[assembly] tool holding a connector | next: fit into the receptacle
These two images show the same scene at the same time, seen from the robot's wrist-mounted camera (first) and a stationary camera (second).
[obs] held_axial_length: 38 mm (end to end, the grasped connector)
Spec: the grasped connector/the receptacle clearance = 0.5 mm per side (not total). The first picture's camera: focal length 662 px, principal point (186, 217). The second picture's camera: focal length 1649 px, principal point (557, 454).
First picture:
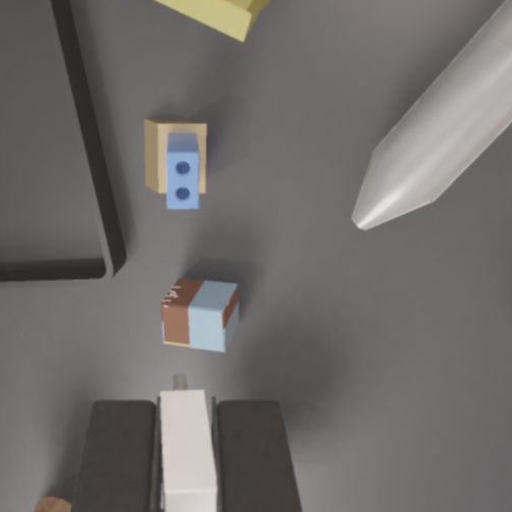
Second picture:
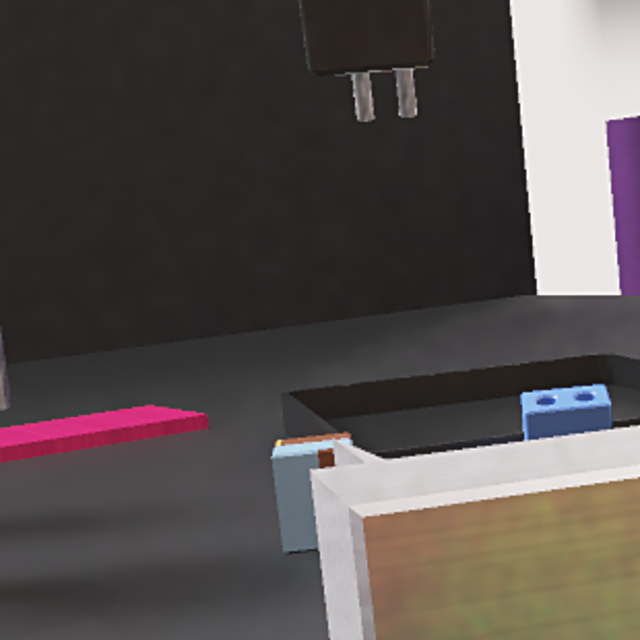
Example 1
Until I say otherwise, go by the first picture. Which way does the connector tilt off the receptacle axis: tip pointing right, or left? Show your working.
Tip at (179, 393)
30 mm back along its center line: (188, 494)
If it were straight, that would be at (181, 494)
The difference has a component of 6.7 px right
At about 5.41 px/mm, that's 6.7 / 5.41 = 1.2 mm
Its rear end leans asin(1.2 / 30) = 2° that way, so its tip points left
Answer: left
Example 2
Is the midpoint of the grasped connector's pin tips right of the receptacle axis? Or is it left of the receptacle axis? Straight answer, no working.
left
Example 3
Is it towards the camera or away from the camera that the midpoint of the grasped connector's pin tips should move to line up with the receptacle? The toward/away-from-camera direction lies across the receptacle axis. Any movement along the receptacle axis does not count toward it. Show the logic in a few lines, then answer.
The first picture: tip at (179, 393), receptacle at (183, 181)
The second picture: tip at (387, 116), receptacle at (565, 397)
Let g be the gap along the axis, d the offset away from the first picture's camera, and s the offset to the right in the first picture
s ≈ -2.7 mm
In the first picture it looks 48.0 mm out along the axis: 0.33 g + 0.95 d + 0.02 s = 48.0
In the second picture it looks 54.6 mm out along the axis: 0.9 g - 0.05 d - 0.44 s = 54.6
Solving: g = 61.0 mm, d = 29.4 mm
Answer: towards
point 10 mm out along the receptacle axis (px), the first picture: (183, 192)
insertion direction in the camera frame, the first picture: [-0.02, -0.38, 0.93]
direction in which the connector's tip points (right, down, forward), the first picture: [-0.06, -0.38, 0.92]
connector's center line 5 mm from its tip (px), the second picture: (384, 90)
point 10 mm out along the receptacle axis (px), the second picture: (562, 353)
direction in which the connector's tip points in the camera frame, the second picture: [0.06, 0.86, 0.51]
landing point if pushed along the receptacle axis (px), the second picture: (419, 409)
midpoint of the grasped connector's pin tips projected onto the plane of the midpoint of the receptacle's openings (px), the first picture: (177, 271)
